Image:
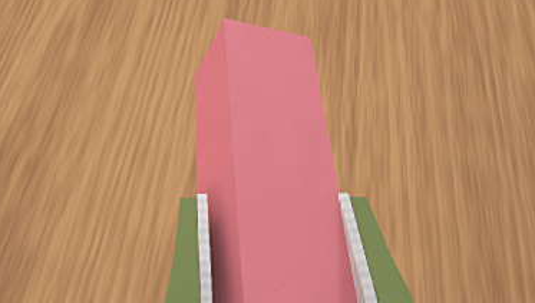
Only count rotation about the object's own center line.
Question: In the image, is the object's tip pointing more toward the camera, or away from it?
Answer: away
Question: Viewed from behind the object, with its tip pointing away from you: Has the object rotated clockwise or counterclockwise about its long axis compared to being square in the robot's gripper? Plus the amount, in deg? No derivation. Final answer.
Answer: clockwise, 18 degrees
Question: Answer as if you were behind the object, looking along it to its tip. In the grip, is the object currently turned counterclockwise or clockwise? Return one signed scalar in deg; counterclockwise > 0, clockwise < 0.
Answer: -18
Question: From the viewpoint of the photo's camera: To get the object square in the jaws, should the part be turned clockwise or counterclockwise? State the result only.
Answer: counterclockwise
